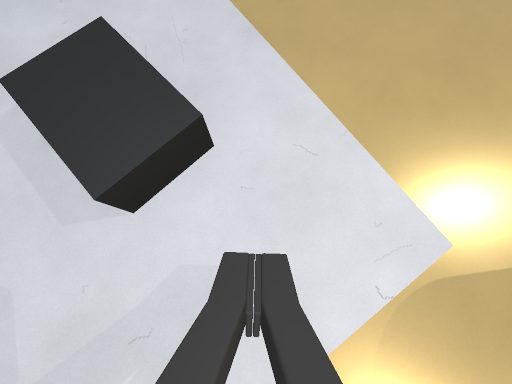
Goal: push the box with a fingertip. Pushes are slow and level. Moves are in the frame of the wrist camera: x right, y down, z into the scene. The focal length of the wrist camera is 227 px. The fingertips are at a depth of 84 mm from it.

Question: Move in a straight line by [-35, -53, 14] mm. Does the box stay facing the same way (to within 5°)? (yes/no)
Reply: no
